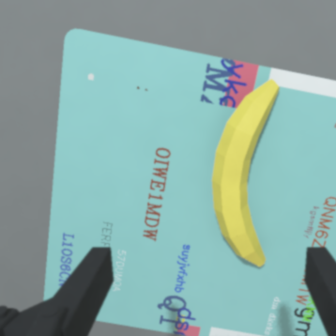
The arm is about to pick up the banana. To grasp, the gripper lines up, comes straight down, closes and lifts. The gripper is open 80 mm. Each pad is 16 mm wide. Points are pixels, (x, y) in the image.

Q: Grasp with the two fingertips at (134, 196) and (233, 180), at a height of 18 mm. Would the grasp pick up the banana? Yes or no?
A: No
